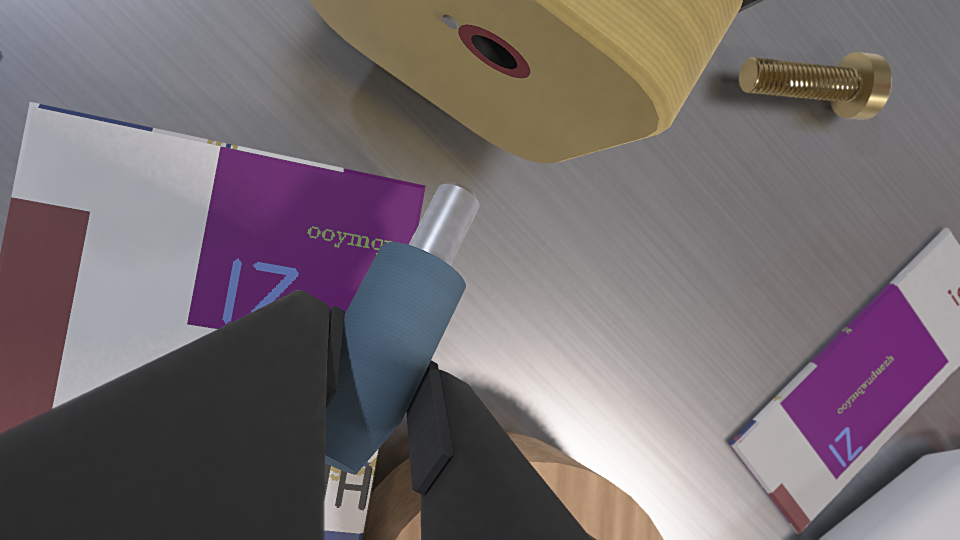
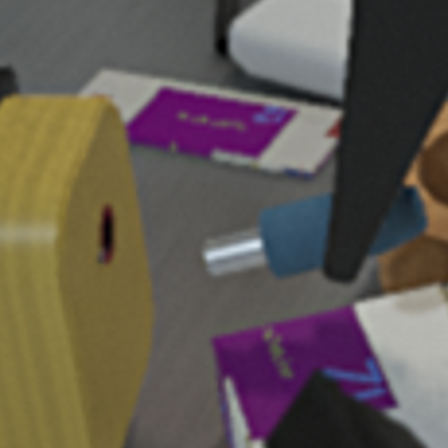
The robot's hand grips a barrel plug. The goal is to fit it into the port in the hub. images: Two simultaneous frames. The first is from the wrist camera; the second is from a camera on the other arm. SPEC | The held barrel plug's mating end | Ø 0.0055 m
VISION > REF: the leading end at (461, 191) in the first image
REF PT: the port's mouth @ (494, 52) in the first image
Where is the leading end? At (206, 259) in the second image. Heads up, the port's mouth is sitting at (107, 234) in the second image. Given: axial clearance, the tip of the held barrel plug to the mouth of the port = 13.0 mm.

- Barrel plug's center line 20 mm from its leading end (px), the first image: (388, 335)
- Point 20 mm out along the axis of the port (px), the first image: (397, 203)
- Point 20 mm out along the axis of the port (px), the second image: (235, 234)
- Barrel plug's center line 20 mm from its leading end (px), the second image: (326, 230)
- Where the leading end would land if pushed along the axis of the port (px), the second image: (126, 259)
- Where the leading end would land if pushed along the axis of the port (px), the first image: (516, 103)

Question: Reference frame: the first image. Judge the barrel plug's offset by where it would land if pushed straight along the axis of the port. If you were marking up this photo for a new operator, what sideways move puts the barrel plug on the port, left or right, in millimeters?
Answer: Left, 5 mm

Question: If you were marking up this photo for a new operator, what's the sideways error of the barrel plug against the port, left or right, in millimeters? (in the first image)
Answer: Right, 5 mm

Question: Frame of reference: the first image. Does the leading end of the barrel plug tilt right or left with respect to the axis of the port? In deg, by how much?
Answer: 4° left

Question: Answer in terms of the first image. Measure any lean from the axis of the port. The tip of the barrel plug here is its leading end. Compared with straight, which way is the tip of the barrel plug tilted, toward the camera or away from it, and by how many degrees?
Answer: Away from the camera, 14°

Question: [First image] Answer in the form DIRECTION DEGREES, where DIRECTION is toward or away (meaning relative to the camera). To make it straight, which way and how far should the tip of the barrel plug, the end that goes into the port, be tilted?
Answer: toward 14

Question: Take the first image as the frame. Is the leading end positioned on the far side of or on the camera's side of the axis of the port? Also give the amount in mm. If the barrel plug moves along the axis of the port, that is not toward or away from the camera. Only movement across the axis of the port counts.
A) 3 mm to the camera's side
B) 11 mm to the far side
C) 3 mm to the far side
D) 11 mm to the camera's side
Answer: B

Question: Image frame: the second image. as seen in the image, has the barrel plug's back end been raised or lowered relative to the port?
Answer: it's been raised.

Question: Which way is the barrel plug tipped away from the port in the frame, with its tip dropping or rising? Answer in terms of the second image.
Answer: dropping
